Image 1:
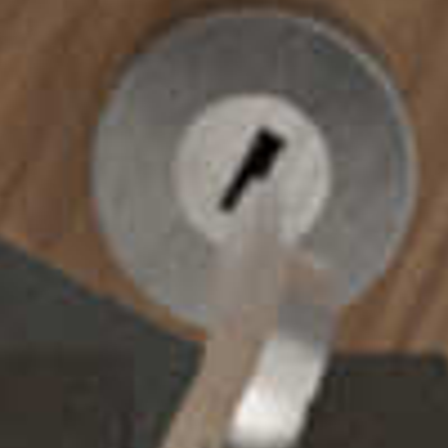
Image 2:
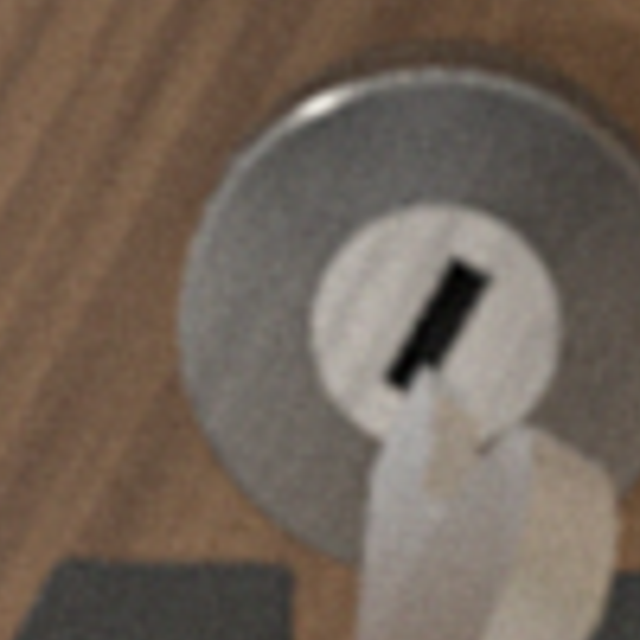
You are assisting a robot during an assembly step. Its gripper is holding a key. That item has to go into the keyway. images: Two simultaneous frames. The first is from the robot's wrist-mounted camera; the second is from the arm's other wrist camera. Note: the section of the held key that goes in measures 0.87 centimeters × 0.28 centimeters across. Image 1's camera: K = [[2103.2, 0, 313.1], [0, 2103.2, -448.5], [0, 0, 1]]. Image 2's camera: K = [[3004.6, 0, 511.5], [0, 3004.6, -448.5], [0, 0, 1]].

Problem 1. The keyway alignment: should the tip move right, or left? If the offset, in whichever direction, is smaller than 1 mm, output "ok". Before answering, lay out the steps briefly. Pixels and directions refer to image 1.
Tip at (247,219), keyway at (252,173)
Gap along the axis ≈ 13.7 mm
Pushed straight in, it lands at (252,173)
Its miss has a component of 0.4 px left
Scale that way ≈ 10.57 px/mm
Offset = 0.4 / 10.57 = 0.0 mm
So: ok
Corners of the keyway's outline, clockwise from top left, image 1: (260,124), (288,139), (244,222), (216,207)
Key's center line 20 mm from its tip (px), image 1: (239,300)
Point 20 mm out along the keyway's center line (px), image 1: (245,242)
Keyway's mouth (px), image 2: (436,329)
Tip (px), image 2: (434,399)
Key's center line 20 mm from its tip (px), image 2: (430,524)
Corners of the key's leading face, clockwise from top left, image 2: (424,366), (468,391), (445,432), (401,407)
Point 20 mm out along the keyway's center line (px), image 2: (433,435)
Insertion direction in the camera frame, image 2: [-0.02, -0.02, 1.00]
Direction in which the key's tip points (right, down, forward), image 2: [-0.02, -0.02, 1.00]
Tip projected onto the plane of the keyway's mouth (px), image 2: (437,329)
